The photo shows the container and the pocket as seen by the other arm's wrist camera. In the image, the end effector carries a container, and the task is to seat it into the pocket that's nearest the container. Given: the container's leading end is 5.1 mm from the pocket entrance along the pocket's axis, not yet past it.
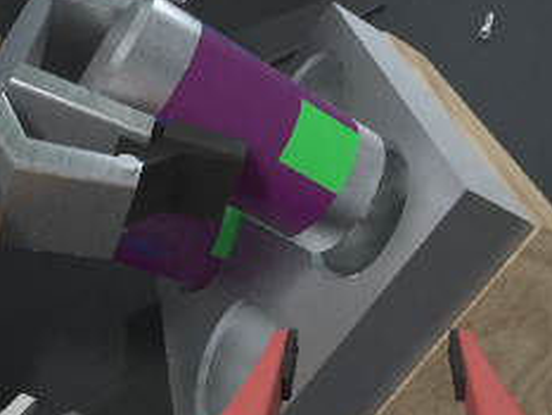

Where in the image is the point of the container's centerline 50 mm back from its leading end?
(188, 100)
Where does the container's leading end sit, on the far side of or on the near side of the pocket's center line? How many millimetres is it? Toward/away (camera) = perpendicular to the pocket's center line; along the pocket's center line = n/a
Near side, 1 mm
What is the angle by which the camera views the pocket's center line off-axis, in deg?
57°
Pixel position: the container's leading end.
(346, 194)
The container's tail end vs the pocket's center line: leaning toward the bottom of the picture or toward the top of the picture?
Up
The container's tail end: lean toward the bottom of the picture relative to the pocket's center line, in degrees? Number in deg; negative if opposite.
-4
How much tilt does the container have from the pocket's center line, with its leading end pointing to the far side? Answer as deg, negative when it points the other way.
-6
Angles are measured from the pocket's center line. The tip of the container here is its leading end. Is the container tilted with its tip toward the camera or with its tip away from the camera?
It's tilted 6° with its tip toward the camera.
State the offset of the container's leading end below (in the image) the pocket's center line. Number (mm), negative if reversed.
-2
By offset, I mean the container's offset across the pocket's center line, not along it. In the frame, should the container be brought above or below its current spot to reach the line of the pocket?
Below
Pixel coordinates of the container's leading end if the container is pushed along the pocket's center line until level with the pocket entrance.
(361, 201)
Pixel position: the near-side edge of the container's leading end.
(372, 205)
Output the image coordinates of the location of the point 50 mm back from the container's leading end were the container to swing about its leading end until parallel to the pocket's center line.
(185, 116)
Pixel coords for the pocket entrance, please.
(356, 207)
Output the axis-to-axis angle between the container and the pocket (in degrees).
7°
